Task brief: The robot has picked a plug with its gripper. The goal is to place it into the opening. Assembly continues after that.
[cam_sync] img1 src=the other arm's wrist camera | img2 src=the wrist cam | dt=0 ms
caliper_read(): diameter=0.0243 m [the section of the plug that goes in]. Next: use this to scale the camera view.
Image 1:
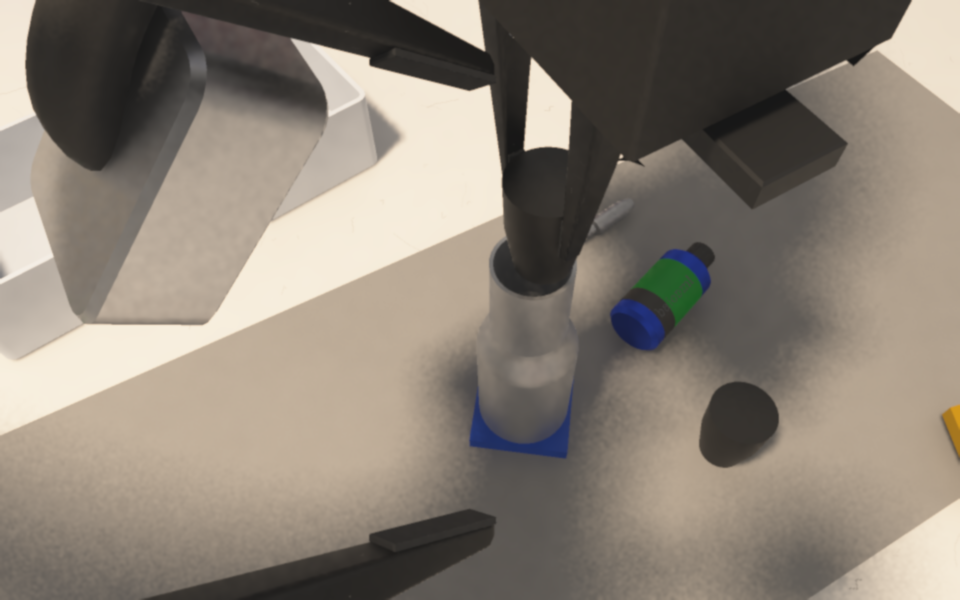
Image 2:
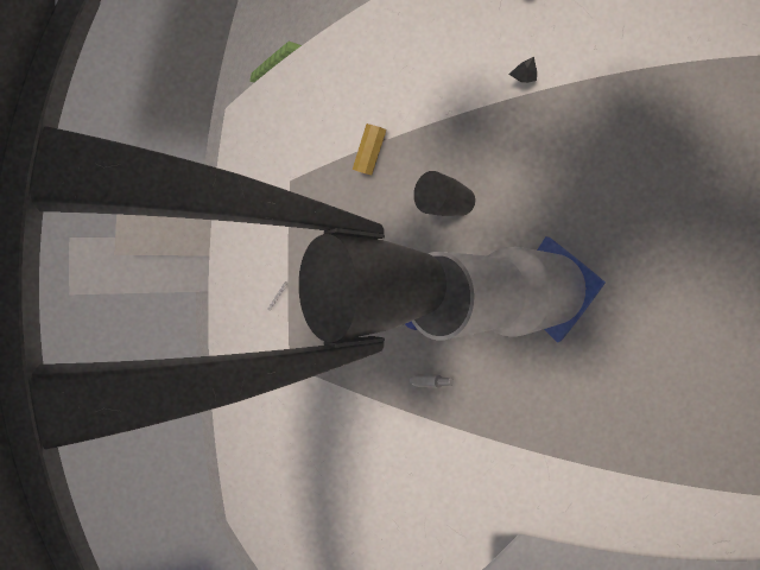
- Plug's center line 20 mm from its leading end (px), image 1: [546, 216]
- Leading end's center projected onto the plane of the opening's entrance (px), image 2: [434, 283]
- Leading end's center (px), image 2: [422, 283]
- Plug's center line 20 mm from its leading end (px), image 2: [370, 286]
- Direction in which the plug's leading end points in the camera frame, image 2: [0.76, -0.04, 0.65]
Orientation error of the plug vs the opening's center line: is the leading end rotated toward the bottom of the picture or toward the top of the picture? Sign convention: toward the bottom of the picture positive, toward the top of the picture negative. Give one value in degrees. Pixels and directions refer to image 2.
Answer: -1
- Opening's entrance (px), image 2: [436, 296]
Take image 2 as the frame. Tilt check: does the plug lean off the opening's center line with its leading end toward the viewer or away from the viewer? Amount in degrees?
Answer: 1 degree toward
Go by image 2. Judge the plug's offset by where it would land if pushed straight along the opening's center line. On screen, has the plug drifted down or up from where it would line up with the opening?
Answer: Up
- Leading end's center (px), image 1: [543, 260]
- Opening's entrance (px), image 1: [532, 263]
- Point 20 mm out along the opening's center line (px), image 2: [390, 298]
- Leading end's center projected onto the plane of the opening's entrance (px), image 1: [542, 270]
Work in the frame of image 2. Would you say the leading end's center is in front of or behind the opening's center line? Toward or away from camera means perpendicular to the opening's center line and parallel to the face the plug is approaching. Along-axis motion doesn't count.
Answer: Behind
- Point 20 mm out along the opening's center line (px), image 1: [535, 222]
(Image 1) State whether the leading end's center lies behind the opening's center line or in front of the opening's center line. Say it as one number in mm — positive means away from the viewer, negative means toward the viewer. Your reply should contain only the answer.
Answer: -2.6
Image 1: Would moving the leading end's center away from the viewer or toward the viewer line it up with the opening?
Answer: Away
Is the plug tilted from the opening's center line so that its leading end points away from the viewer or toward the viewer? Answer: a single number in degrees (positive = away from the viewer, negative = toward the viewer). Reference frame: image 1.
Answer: -2
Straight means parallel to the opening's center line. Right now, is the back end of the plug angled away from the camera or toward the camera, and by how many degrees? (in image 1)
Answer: Away from the camera, 2 degrees
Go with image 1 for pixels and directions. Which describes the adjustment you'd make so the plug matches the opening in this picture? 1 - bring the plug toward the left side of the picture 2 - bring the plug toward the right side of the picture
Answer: 1
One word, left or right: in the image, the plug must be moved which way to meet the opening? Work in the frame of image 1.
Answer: left
